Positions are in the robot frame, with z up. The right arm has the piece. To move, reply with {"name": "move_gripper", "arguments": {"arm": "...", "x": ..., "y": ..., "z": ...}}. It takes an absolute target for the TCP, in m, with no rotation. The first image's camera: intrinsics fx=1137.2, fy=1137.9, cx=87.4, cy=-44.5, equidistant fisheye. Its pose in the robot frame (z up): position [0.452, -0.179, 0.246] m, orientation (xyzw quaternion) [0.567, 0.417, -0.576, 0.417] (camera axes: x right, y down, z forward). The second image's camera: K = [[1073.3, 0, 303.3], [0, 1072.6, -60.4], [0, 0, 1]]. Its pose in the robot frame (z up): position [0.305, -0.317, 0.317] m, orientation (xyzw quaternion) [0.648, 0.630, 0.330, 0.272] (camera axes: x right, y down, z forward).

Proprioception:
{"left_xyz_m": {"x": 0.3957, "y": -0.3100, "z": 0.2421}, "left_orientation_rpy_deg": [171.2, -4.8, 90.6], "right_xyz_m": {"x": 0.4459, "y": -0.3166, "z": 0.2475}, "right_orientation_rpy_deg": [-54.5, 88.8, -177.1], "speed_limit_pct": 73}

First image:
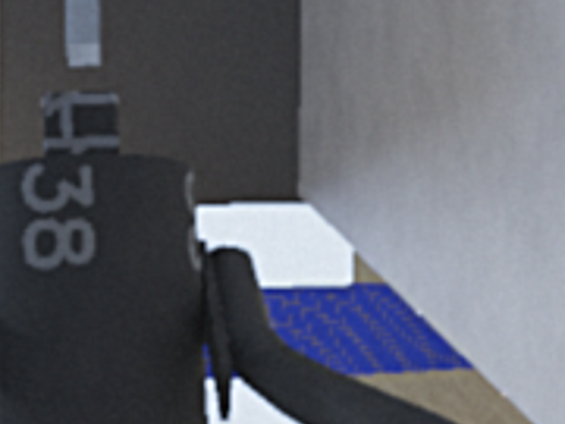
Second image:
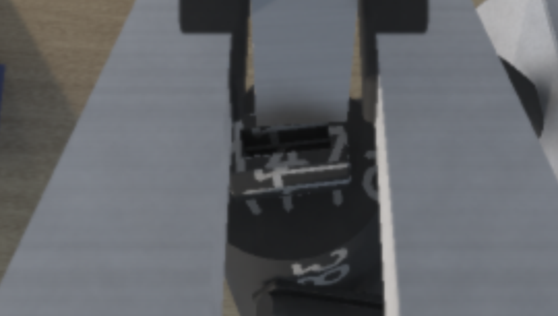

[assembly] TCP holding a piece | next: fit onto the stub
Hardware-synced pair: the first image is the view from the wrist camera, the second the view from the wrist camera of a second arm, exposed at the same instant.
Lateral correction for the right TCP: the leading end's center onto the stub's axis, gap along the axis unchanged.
{"name": "move_gripper", "arguments": {"arm": "right", "x": 0.4459, "y": -0.3146, "z": 0.2470}}
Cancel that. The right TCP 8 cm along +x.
{"name": "move_gripper", "arguments": {"arm": "right", "x": 0.5259, "y": -0.3166, "z": 0.2475}}
